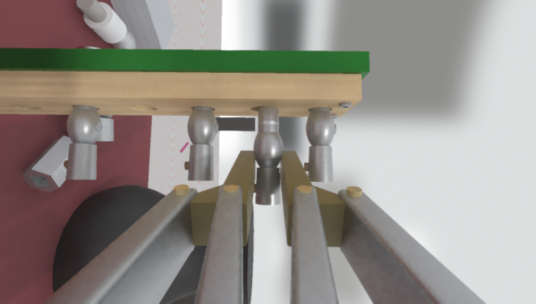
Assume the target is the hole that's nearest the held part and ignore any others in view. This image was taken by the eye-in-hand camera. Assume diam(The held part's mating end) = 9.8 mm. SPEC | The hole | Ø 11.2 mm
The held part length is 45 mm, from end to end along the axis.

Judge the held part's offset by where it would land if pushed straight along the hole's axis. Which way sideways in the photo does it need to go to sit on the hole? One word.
left
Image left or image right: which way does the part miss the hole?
Image right
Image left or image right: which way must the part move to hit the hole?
Image left
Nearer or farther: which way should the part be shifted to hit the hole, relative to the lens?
Farther
